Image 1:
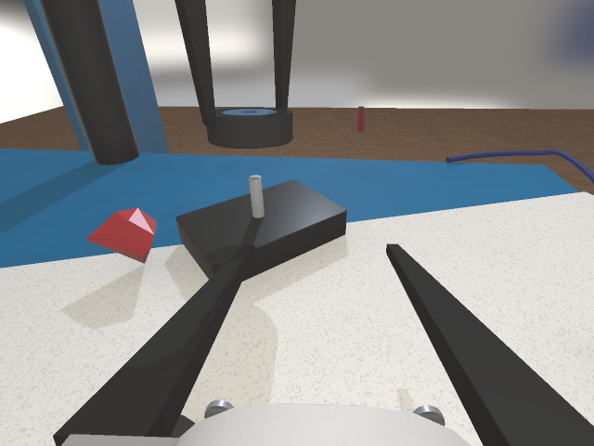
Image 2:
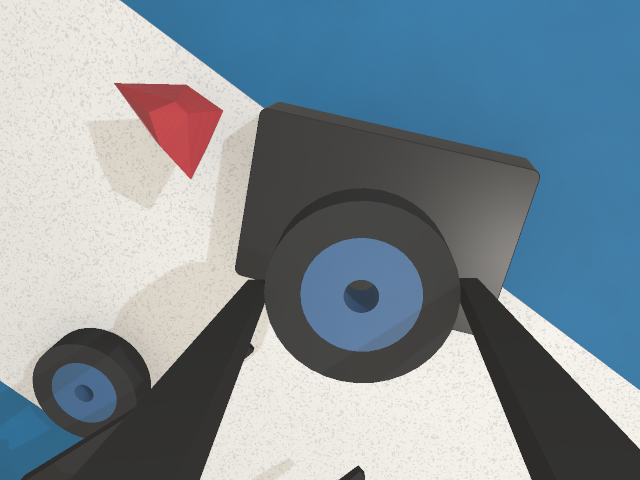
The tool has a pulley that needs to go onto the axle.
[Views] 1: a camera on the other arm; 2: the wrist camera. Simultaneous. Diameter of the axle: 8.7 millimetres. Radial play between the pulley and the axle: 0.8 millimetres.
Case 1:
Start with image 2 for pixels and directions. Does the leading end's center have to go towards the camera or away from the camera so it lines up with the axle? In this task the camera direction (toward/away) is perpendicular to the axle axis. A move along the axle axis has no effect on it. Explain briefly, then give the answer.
Image 2: leading end at [361, 275], axle at [361, 253]
Image 1: leading end at [251, 139], axle at [254, 177]
Let g be the gap along the axis, d the offset away from image 2's camera, and s the offset to the right in image 2
s ≈ 1.8 mm
In image 2 it looks 6.6 mm out along the axis: 0.37 g + 0.93 d - 0.01 s = 6.6
In image 1 it looks 25.1 mm out along the axis: 0.92 g - 0.35 d + 0.17 s = 25.1
Solving: g = 25.8 mm, d = -3.1 mm
Answer: Away
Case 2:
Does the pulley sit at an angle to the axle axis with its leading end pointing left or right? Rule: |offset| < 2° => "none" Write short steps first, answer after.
Leading end at [361, 275]
10 mm back along its center line: [361, 286]
If it were straight, that would be at [357, 288]
The difference has a component of 2.9 px right
At about 3.36 px/mm, that's 2.9 / 3.36 = 0.9 mm
Its tail end leans asin(0.9 / 10) = 5° that way, so its leading end points left
Answer: Left
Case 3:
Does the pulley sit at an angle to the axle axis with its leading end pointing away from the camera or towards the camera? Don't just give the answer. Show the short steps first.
If it were straight, the pulley would be seen about 24° from end-on
It's seen about 20° from end-on
Its tail end leans 24 - 20 = 4° towards the camera, so its leading end points away from the camera
Answer: Away
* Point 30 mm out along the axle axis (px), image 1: [250, 134]
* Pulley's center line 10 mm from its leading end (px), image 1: [250, 124]
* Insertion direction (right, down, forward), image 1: [0.03, 0.85, 0.52]
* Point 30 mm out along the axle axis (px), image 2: [351, 287]
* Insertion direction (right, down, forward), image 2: [0.16, -0.33, 0.93]
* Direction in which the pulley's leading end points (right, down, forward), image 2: [0.06, -0.29, 0.95]
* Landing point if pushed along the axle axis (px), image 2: [368, 246]
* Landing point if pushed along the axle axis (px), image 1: [254, 175]
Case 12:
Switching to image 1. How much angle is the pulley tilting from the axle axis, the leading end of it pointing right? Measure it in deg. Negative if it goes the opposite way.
-3
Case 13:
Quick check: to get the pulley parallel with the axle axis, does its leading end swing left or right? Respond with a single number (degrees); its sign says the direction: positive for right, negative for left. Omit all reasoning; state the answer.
3
